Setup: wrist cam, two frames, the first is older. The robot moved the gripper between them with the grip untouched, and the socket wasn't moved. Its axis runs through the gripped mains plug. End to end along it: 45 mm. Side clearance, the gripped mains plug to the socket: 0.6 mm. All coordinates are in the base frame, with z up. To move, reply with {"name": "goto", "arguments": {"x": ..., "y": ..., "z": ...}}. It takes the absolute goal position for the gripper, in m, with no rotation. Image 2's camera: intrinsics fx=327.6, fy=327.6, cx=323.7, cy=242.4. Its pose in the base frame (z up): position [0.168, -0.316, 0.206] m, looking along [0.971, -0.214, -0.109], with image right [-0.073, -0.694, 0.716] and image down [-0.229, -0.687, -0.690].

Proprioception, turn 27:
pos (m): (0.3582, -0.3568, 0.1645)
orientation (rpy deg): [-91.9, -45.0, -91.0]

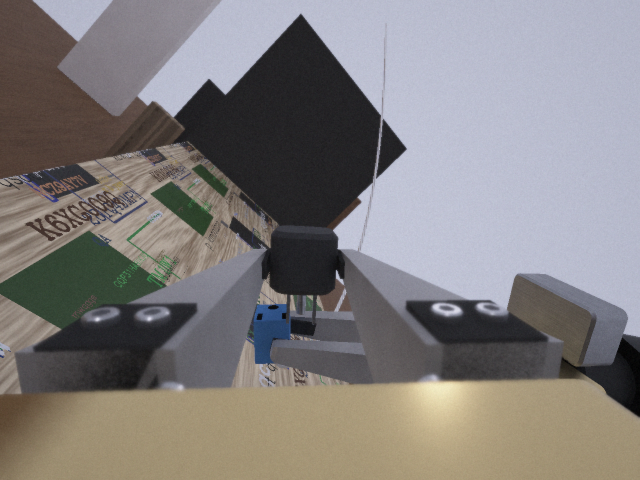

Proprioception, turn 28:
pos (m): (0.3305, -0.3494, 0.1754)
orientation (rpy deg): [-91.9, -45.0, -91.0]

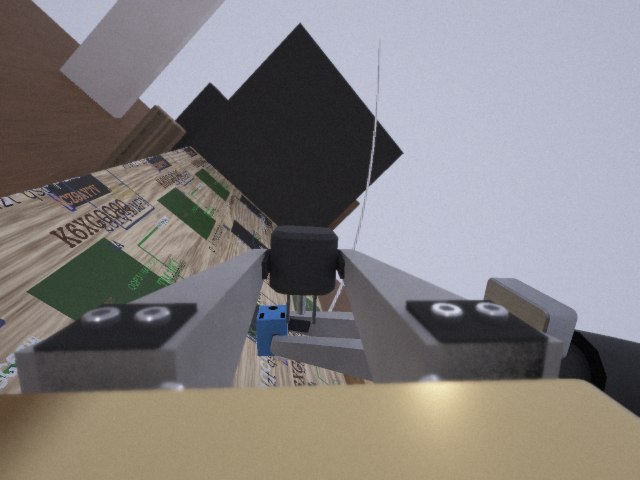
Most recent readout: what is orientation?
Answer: [-91.9, -45.0, -91.0]

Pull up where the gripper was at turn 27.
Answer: (0.3582, -0.3568, 0.1645)

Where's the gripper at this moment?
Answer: (0.3305, -0.3494, 0.1754)

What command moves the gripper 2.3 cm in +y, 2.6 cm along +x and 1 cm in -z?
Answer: {"name": "goto", "arguments": {"x": 0.3565, "y": -0.3264, "z": 0.1654}}
